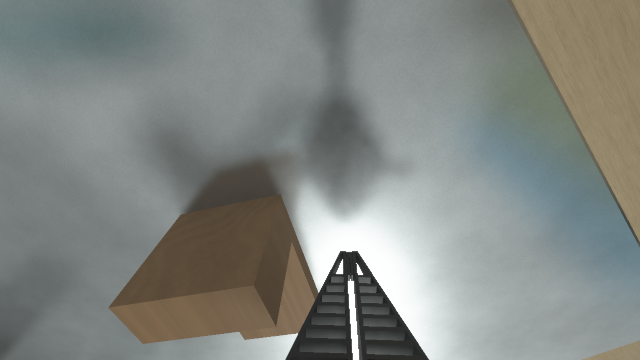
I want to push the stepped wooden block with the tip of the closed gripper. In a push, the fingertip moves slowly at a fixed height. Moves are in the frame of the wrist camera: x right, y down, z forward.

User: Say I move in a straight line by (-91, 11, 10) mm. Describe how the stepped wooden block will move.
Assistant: It slides along with almost no turn.

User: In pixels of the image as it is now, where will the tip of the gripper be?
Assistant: (185, 269)

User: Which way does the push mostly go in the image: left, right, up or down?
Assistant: left

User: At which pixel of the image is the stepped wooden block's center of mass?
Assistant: (240, 273)

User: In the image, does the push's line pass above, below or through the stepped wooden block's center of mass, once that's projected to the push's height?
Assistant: Through it

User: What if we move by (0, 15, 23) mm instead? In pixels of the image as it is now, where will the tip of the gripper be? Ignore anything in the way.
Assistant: (344, 268)

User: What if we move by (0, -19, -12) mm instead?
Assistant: (351, 222)
